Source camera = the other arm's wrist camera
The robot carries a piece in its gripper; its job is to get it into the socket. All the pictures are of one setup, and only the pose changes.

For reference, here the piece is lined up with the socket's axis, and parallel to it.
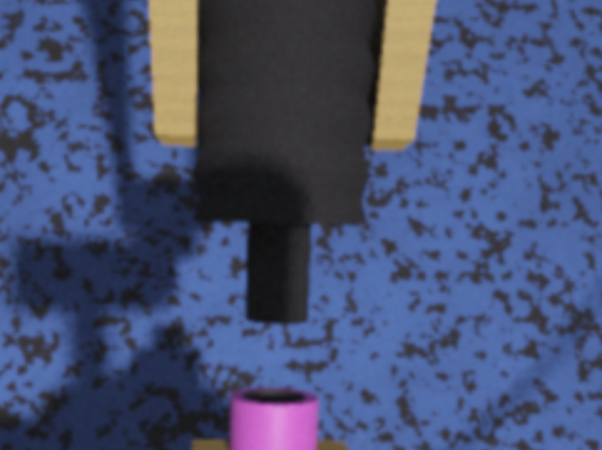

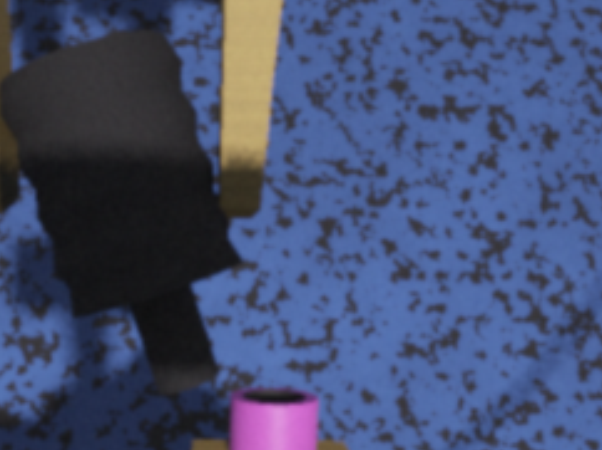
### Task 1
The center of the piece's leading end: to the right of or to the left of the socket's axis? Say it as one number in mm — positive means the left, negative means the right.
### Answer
12
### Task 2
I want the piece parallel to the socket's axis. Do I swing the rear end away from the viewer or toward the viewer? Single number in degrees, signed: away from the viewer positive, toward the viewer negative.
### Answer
2
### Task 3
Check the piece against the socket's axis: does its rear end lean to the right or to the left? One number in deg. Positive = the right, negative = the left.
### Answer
-19
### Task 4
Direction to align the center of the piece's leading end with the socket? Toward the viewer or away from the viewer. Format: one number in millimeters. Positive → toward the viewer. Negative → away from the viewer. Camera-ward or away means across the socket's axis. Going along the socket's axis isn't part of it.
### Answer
-5
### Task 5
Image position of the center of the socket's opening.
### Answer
(274, 396)
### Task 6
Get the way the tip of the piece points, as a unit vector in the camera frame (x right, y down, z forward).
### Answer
[0.30, 0.94, 0.16]

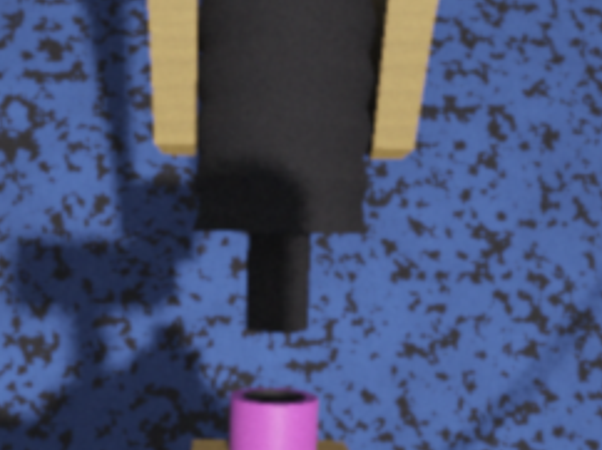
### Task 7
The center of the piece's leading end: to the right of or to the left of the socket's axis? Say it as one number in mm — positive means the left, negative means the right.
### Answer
0
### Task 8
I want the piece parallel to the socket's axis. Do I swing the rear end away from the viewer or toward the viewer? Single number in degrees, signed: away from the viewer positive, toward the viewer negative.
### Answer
0
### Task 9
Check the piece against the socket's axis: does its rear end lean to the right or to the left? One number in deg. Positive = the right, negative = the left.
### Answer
0
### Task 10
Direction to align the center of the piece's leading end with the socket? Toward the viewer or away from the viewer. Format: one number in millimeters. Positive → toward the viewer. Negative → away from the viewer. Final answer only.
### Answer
0
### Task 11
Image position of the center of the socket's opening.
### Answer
(274, 396)
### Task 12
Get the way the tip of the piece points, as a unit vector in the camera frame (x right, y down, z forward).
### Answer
[-0.02, 0.99, 0.15]
